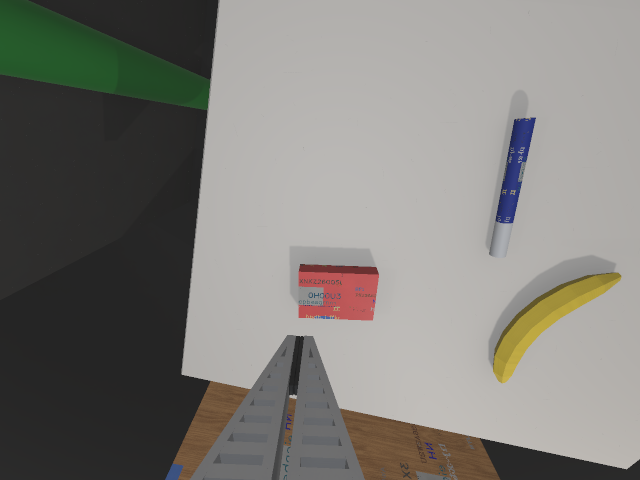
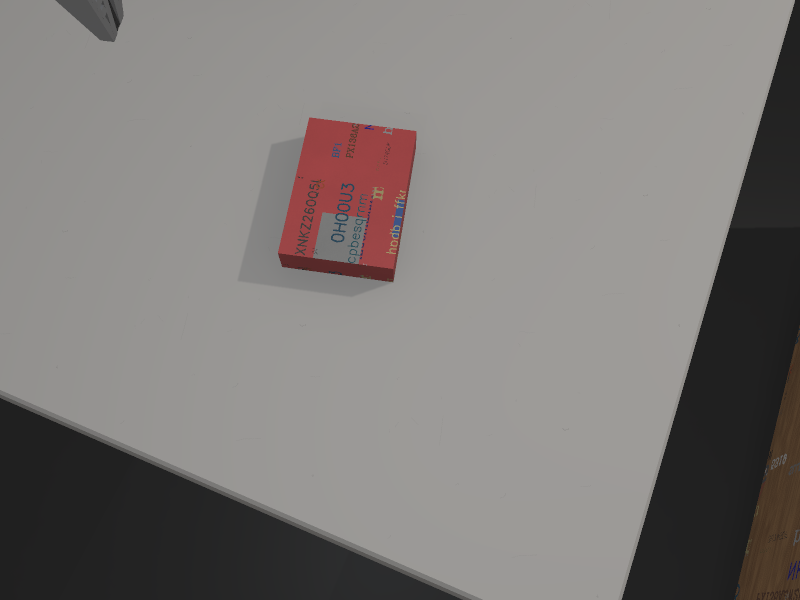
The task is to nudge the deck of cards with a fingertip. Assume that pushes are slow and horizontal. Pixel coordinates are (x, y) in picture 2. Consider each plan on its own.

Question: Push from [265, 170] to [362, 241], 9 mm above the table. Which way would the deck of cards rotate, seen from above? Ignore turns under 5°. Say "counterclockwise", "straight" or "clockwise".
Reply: counterclockwise

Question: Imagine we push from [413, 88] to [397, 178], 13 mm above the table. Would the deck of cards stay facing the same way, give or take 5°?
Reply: No.

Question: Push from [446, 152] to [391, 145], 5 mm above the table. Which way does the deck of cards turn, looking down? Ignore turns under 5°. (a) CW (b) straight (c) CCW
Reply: c

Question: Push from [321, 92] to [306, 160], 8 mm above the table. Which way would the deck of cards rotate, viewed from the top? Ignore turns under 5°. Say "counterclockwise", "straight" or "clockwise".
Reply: counterclockwise

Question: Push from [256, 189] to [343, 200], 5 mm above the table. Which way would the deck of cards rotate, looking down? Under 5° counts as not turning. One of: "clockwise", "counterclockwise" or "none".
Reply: none

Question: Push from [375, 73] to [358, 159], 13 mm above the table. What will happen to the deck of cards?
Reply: It slides along with almost no turn.
